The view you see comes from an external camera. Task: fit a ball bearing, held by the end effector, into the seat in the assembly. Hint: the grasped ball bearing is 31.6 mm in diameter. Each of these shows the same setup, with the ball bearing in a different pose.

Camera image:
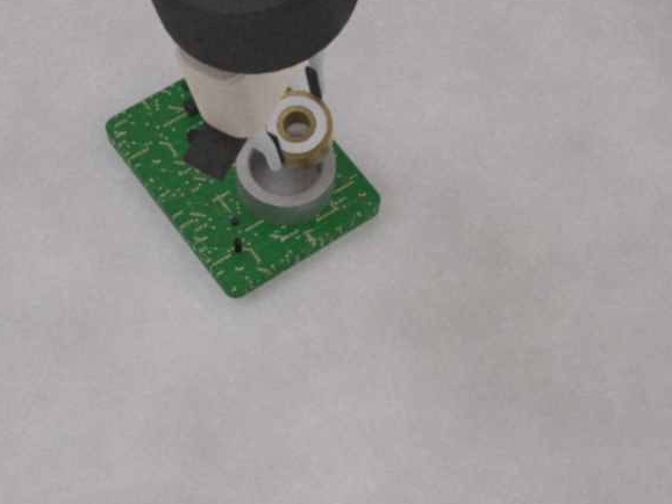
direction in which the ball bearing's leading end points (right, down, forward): [0.03, 0.17, 0.99]

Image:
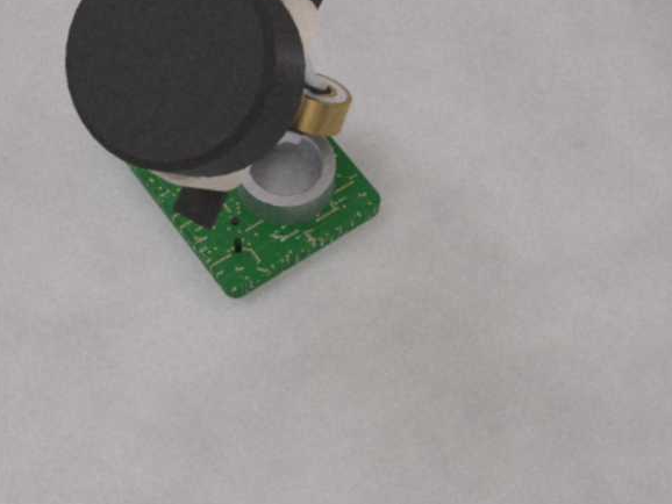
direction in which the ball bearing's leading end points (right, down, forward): [-0.32, 0.78, 0.54]

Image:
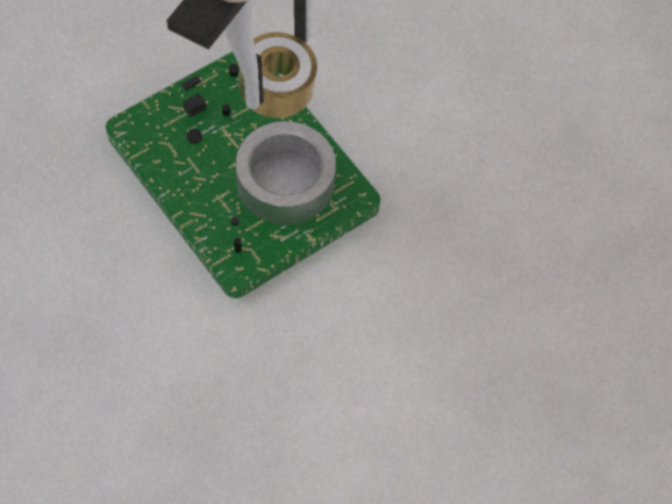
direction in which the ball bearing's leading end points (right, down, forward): [-0.11, 0.37, 0.92]

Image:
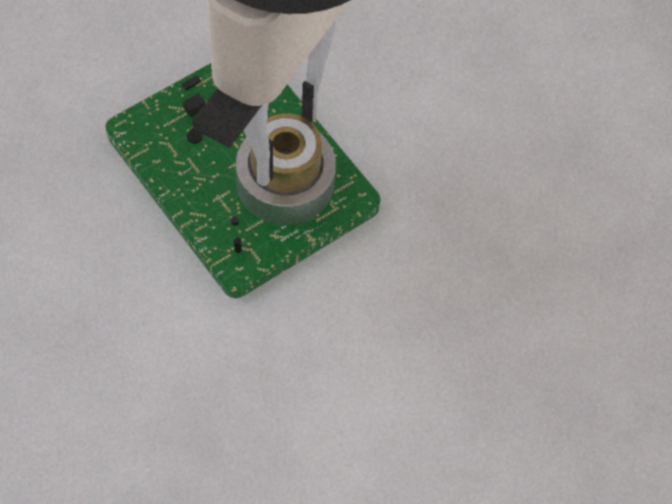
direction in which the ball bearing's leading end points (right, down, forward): [-0.04, 0.42, 0.91]

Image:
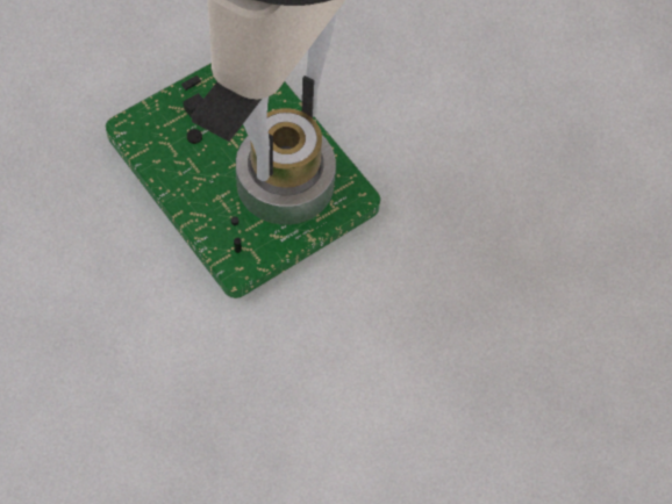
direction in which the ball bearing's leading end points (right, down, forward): [-0.04, 0.41, 0.91]
